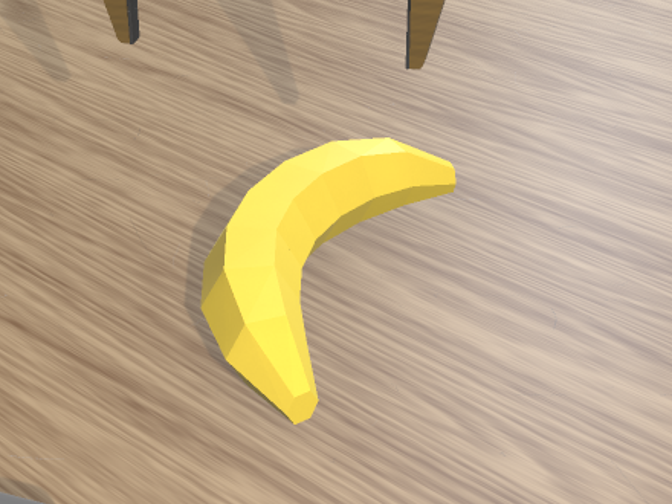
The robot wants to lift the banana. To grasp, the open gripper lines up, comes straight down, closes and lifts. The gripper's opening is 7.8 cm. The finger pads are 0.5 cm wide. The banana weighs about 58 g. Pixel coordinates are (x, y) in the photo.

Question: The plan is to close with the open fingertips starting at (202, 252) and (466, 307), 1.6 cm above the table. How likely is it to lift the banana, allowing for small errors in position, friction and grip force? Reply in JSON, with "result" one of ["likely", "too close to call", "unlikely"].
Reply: {"result": "unlikely"}
